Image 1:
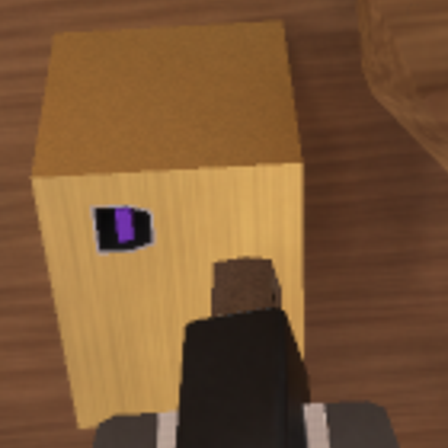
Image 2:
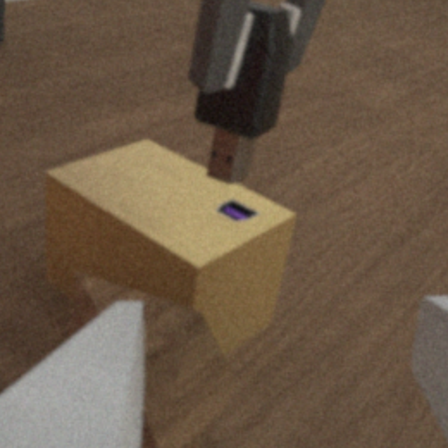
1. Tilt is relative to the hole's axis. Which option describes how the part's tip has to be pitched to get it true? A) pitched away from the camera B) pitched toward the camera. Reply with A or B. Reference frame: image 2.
A
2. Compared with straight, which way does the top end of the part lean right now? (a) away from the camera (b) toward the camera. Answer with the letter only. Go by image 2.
a
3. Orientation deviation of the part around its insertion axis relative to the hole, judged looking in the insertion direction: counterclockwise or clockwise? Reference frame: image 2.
counterclockwise
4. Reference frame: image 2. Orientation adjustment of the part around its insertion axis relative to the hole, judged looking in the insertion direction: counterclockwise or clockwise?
clockwise
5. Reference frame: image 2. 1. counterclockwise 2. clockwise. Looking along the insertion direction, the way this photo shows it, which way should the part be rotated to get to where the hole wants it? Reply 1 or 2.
2
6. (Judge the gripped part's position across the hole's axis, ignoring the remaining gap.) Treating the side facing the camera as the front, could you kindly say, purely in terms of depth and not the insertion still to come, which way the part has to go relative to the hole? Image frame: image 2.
Toward the back
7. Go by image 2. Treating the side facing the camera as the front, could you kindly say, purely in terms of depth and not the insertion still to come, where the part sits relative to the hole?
In front of it
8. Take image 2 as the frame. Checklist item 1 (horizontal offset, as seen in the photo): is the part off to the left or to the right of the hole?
Left
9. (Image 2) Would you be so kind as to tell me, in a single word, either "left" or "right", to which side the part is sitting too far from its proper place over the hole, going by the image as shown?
left
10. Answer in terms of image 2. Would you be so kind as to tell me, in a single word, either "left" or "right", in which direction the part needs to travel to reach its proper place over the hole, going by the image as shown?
right
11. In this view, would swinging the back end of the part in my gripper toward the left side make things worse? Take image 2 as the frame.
No
